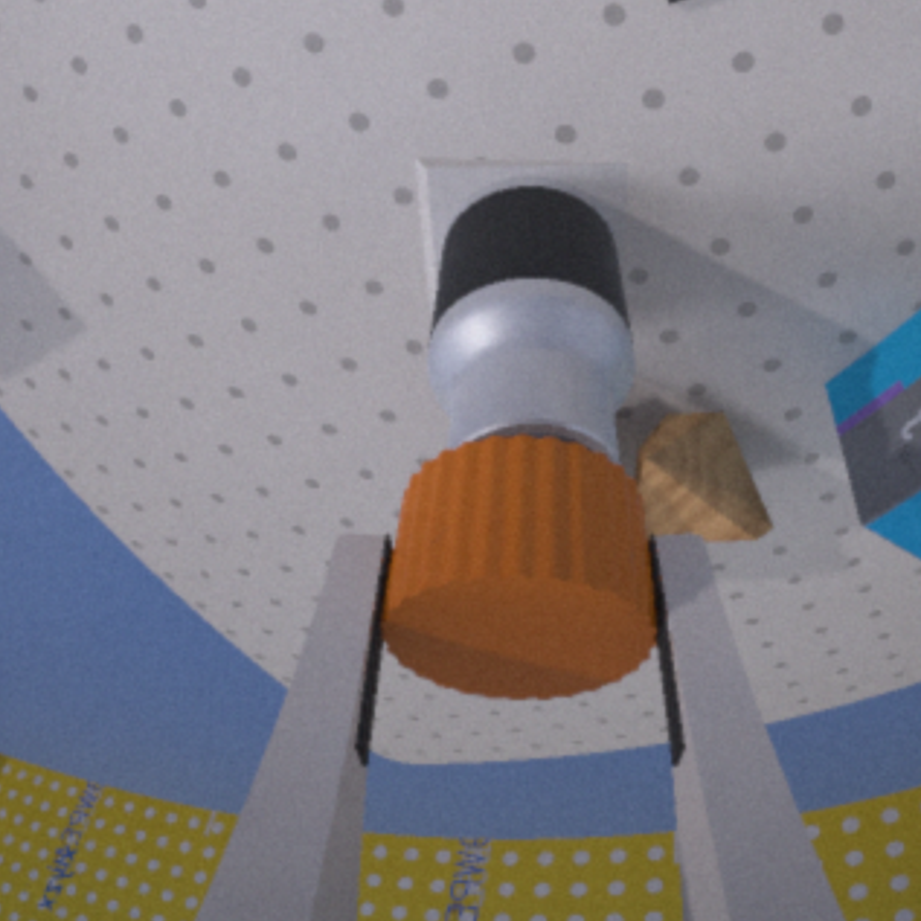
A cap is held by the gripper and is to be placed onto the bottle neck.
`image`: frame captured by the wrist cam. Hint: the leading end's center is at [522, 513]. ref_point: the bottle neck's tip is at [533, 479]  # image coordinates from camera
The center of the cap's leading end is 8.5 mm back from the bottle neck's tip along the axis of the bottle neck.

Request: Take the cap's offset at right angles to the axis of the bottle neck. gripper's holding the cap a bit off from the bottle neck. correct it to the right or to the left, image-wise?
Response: to the right
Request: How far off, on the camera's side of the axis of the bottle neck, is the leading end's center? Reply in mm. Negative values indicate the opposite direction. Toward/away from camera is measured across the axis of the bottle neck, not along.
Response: 2.7
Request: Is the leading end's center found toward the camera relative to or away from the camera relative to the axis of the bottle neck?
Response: Toward
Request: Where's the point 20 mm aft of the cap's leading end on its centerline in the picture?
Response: [518, 636]
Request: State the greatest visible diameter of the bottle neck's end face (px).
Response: 168 px
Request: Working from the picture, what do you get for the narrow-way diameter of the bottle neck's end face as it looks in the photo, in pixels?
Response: 103 px
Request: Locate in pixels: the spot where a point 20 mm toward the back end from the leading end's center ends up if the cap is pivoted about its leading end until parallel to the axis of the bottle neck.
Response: [523, 636]
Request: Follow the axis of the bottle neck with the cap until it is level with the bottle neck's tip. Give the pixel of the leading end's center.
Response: [522, 467]
